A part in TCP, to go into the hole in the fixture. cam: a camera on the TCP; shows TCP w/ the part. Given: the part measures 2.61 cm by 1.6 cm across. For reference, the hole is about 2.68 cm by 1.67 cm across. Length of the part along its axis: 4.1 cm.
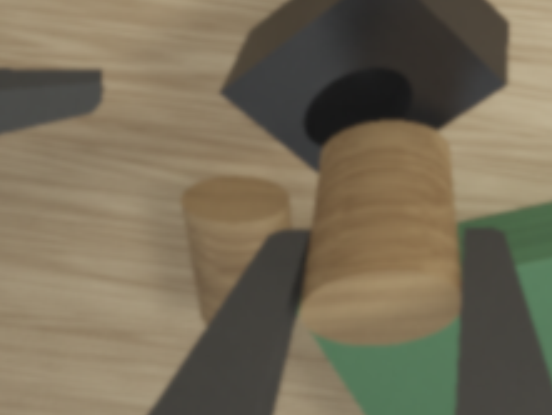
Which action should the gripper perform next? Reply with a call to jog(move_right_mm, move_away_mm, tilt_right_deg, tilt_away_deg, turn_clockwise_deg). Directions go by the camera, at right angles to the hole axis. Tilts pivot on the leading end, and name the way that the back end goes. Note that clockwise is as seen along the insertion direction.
jog(-7.6, -5.6, -6, 7, -39)
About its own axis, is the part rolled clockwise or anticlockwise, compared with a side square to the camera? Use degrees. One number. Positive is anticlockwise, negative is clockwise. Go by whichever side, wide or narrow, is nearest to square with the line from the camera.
+5
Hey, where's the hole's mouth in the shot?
[357, 110]
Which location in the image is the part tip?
[385, 154]
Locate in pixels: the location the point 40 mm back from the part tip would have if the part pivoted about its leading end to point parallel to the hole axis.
[352, 318]
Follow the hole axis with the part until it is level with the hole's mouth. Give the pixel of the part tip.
[389, 138]
